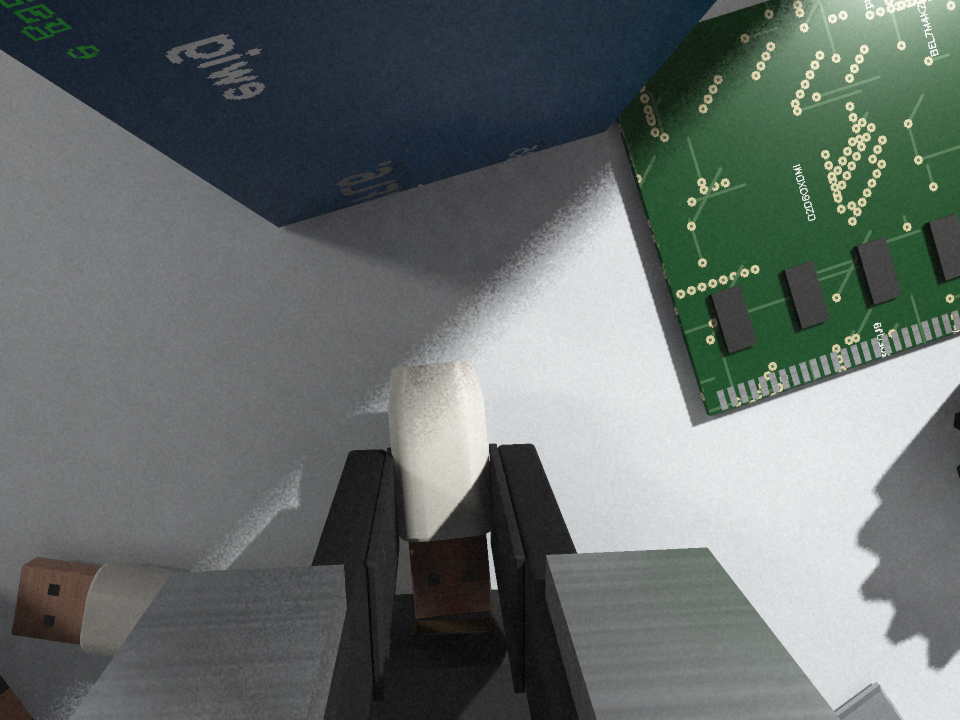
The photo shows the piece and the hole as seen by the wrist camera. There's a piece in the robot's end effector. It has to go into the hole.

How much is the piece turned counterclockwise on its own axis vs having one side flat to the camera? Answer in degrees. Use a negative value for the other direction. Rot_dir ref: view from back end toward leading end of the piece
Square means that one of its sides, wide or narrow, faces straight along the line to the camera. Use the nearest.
-1
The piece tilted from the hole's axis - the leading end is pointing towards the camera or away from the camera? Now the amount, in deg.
6° towards
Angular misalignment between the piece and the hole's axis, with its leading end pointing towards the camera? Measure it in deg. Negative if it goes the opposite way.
6
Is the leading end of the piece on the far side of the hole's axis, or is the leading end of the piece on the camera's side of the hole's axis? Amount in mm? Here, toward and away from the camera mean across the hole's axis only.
1 mm to the far side
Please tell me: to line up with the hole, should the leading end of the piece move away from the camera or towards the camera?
Towards
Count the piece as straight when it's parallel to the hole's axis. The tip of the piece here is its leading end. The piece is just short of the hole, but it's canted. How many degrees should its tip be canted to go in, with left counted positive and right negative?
+3°
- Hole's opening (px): (454, 626)
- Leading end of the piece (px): (454, 611)
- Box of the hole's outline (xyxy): [412, 617, 496, 636]
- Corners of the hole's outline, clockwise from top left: (413, 621), (494, 617), (496, 631), (412, 636)
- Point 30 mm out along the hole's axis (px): (448, 433)
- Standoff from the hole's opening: 2 mm
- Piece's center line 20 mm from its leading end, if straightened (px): (450, 484)
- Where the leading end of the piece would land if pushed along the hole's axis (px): (454, 623)
